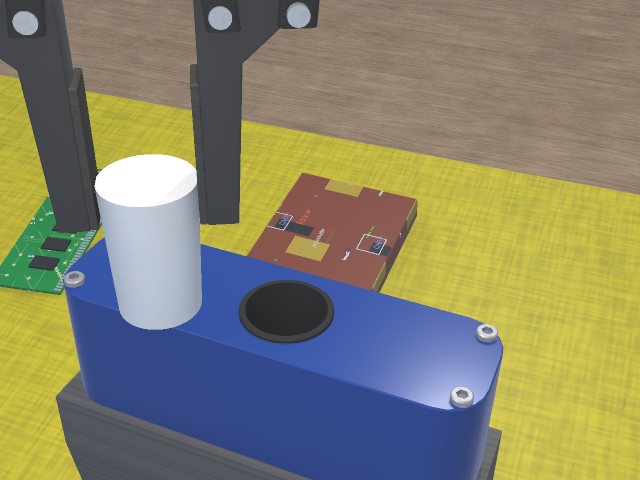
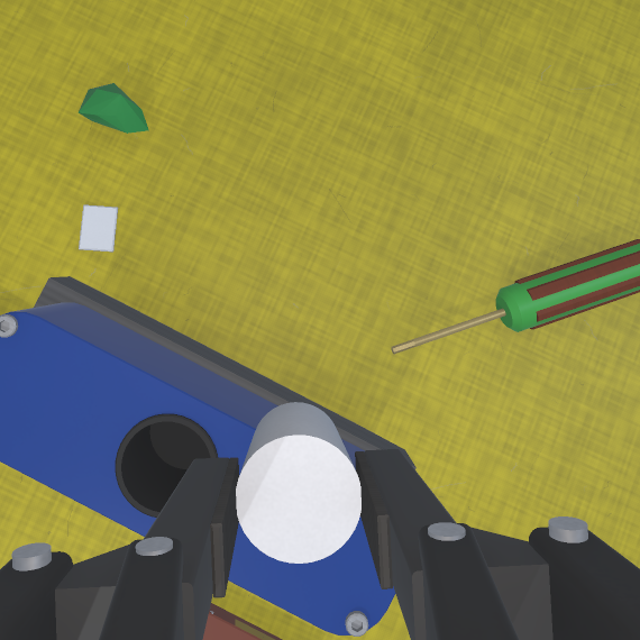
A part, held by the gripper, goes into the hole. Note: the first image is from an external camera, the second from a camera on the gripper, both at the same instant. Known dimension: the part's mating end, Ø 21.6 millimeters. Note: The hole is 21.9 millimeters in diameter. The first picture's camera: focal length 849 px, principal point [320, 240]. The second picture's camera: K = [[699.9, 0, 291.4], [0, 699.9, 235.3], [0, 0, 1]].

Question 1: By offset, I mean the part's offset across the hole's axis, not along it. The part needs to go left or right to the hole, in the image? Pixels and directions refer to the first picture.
Right

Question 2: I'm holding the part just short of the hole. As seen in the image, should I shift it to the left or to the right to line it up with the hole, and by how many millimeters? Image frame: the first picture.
To the right, 31.7 mm

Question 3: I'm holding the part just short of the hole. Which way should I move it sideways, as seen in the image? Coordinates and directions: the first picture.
Right.

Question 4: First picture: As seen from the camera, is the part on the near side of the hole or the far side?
near
